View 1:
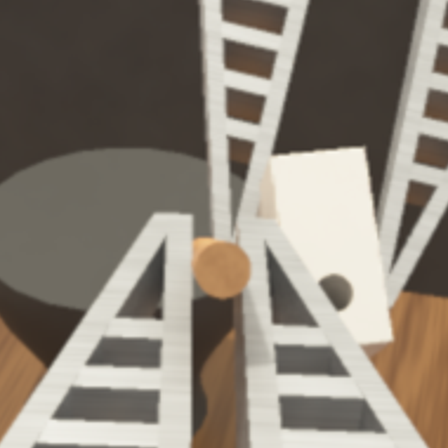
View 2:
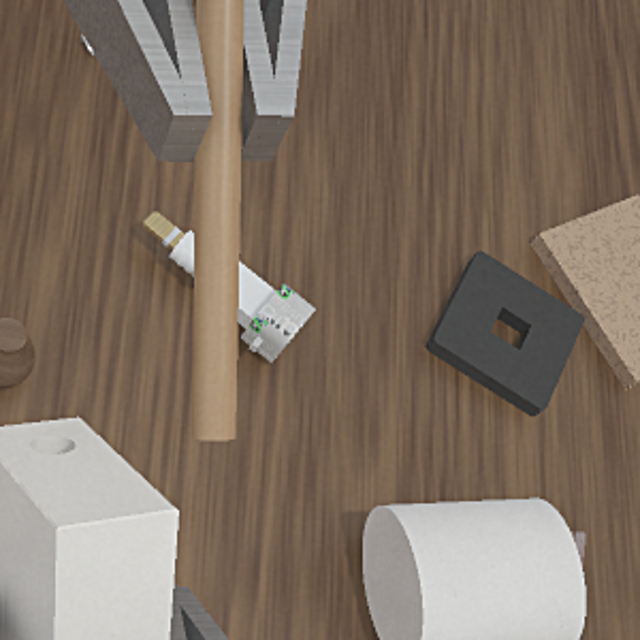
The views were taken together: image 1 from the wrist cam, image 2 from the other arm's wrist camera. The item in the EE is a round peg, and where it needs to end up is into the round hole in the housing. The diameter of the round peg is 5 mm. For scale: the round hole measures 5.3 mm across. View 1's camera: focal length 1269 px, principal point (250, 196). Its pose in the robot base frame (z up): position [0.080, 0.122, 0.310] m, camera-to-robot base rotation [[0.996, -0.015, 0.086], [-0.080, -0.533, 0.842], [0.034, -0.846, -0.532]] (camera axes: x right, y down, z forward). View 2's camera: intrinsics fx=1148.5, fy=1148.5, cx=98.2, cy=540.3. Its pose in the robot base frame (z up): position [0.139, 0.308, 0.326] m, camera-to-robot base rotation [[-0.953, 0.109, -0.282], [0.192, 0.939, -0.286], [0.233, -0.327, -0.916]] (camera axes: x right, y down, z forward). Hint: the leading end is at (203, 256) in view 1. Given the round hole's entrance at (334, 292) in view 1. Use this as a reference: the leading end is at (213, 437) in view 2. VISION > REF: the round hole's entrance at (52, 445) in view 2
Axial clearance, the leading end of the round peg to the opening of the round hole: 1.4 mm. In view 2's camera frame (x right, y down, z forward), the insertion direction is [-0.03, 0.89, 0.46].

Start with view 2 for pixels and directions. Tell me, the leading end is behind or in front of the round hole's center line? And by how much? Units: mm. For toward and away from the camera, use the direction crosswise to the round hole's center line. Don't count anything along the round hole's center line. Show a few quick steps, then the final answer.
View 2: leading end at (213, 437), round hole at (52, 445)
View 1: leading end at (203, 256), round hole at (334, 292)
Let g be the gap along the axis, d the offset away from view 2's camera, and s the offset to the right in view 2
s ≈ 18.4 mm
In view 2 it looks 1.3 mm out along the axis: 0.92 g + 0.38 d - 0.03 s = 1.3
In view 1 it looks -7.9 mm out along the axis: 0.22 g - 0.9 d - 0.38 s = -7.9
Solving: g = 1.4 mm, d = 1.4 mm
Answer: Behind, 1.4 mm

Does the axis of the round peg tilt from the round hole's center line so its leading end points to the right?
Yes

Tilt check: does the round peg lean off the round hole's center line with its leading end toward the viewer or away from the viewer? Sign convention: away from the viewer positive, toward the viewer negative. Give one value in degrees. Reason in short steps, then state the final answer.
If it were straight, the round peg would be seen about 68° from end-on
It's seen about 80° from end-on
Its back end leans 80 - 68 = 12° away from the viewer, so its leading end points toward the viewer
Answer: -12
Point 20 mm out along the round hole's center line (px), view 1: (358, 265)
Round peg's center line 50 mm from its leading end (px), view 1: (218, 266)
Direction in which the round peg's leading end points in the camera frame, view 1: [-0.07, 0.03, 1.00]
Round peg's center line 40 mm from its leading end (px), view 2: (219, 61)
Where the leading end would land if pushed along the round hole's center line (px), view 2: (212, 448)
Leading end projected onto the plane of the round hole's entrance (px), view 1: (203, 258)

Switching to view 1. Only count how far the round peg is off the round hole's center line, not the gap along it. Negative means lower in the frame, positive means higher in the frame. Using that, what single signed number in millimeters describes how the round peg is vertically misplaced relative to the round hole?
+4.5 mm

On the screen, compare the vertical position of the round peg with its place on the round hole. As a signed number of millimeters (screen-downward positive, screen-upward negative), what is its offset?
-4.5 mm
